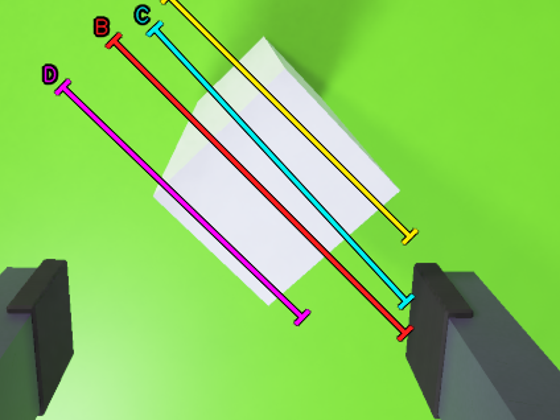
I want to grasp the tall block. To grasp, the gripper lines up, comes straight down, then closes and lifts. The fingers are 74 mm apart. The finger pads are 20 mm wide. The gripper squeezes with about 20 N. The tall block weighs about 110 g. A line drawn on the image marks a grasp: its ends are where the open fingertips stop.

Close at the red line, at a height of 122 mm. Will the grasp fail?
Yes.
